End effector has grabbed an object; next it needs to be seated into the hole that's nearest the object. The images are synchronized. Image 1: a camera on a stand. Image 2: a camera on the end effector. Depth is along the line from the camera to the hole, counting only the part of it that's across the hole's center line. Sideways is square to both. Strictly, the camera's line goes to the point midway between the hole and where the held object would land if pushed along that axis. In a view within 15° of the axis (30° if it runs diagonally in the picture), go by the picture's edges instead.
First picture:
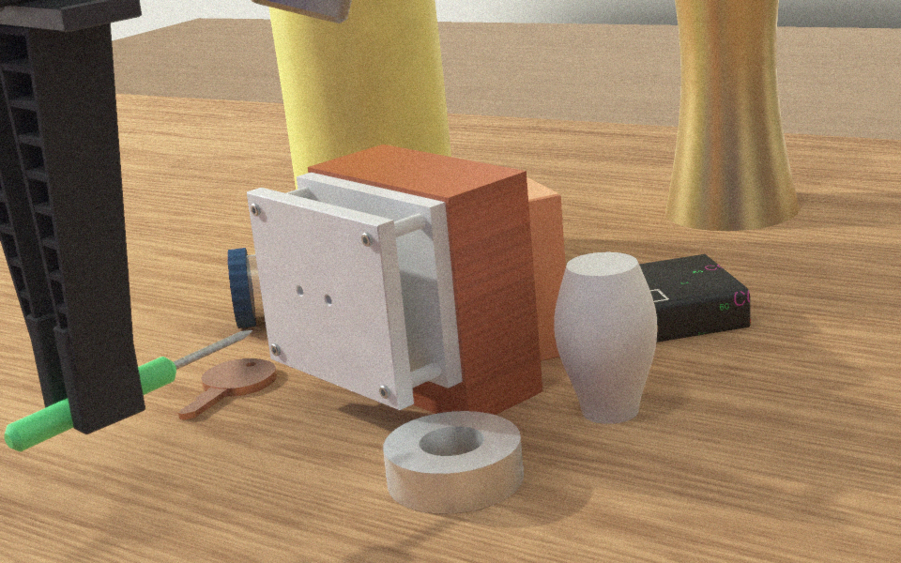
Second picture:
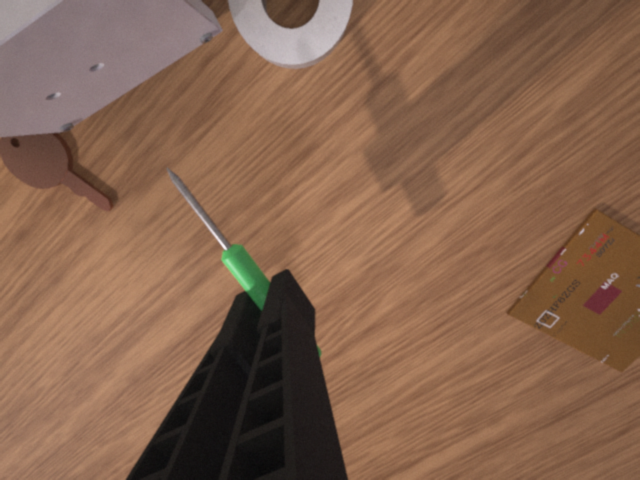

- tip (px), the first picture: (252,330)
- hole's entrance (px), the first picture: (328,300)
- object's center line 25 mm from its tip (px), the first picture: (189,359)
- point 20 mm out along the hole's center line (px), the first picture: (280,318)
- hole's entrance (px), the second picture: (96,67)
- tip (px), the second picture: (166,167)
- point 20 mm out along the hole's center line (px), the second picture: (141,133)
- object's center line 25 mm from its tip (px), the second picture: (216,232)
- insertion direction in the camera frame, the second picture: [-0.46, -0.83, -0.31]
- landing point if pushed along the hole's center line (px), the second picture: (98,66)
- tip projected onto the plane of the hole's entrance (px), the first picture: (328,301)
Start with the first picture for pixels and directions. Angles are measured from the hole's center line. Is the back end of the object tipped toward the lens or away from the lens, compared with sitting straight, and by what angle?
Toward the lens, 2°
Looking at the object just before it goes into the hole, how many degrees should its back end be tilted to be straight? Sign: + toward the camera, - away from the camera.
-2°
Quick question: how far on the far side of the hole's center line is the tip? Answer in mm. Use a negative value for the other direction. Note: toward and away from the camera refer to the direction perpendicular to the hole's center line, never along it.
-0.1
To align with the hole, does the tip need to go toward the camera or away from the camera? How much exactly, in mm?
0.1 mm away
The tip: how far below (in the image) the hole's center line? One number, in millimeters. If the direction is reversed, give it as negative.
0.5
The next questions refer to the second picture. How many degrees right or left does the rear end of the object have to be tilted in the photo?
4° left.
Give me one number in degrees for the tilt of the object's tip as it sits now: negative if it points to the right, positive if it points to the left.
+4°
